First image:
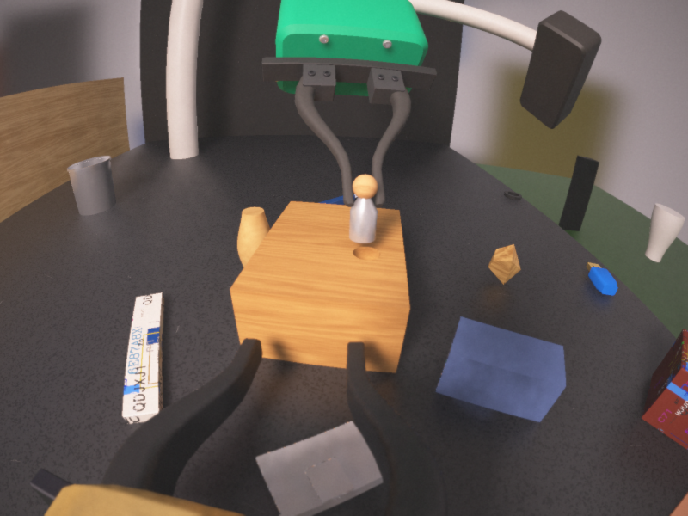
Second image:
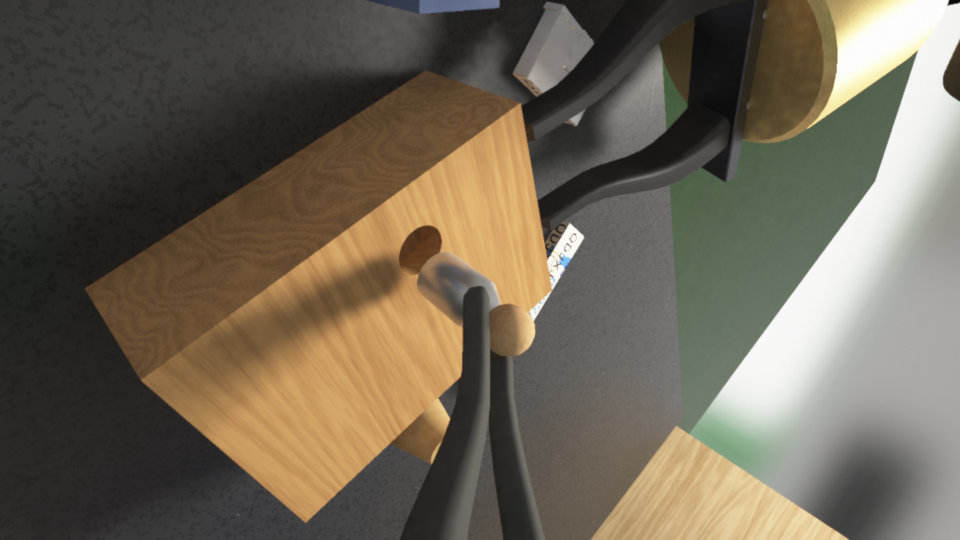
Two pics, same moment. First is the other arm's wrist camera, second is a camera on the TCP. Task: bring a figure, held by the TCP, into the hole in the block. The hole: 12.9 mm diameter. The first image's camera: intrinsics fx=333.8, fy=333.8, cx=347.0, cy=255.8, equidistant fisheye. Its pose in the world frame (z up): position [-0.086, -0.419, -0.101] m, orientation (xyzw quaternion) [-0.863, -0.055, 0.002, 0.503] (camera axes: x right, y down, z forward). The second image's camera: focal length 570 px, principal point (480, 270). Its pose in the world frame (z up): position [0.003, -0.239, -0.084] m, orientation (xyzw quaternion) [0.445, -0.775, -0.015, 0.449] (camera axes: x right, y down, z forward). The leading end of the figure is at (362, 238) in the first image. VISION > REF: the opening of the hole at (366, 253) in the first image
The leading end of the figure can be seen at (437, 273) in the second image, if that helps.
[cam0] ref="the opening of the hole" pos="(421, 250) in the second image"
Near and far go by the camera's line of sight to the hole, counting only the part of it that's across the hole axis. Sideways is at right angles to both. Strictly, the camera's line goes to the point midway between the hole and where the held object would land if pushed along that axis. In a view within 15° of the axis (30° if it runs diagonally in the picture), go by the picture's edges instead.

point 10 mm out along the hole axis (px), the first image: (368, 233)
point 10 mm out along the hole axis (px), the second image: (448, 268)
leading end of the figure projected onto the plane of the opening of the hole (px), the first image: (361, 251)

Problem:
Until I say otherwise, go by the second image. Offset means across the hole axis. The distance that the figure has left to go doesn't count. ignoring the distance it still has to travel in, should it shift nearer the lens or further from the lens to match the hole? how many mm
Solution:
nearer the lens, 1.8 mm

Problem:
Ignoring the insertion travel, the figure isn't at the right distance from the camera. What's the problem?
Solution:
It's too far from the camera.
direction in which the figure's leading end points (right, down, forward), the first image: [-0.04, 0.90, 0.44]
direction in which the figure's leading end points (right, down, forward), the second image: [-0.65, -0.47, 0.60]
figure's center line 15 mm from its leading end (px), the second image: (478, 306)
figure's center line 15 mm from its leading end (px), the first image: (364, 207)

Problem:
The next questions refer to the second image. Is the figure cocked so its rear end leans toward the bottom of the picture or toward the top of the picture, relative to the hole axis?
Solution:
down

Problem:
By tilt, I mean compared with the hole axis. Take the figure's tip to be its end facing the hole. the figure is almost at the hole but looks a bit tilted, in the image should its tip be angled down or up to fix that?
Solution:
its tip should be angled down.
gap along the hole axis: 6.6 mm
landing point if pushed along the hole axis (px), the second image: (419, 262)

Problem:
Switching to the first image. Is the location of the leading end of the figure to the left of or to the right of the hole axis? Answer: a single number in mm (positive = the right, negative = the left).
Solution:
-2.7

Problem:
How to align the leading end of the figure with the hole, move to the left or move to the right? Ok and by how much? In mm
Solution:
right, 2.7 mm
